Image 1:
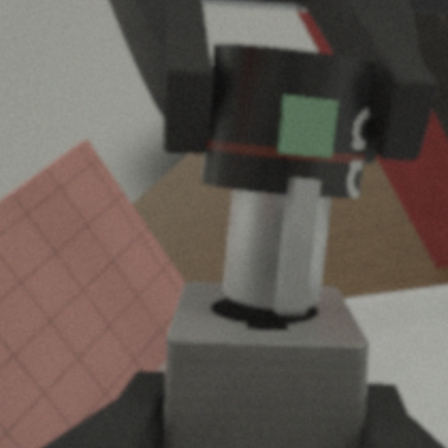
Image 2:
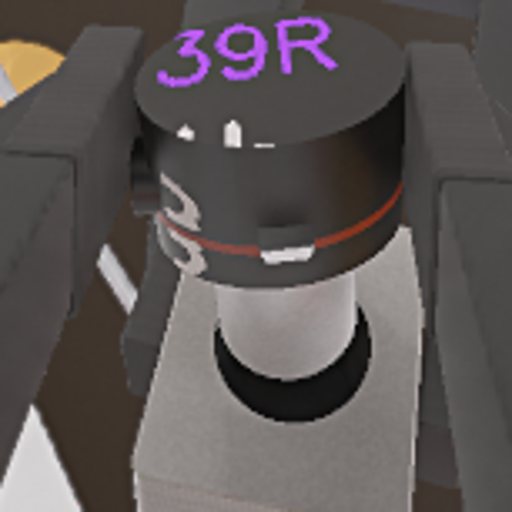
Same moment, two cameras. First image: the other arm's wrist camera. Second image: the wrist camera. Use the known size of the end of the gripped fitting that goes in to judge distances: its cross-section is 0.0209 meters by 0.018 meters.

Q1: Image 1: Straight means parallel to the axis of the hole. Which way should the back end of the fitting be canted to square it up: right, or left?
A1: It should be canted left.
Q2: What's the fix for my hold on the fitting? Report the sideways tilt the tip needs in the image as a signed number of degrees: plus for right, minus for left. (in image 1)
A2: 3.5°
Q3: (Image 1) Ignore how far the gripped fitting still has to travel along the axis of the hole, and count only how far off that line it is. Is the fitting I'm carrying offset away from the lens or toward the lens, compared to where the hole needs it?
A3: It's offset toward the lens.
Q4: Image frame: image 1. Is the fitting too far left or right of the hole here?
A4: right
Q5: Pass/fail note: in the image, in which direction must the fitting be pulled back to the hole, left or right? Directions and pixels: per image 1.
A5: Left
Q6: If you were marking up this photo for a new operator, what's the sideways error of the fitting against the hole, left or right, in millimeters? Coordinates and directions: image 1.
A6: Right, 1.1 mm
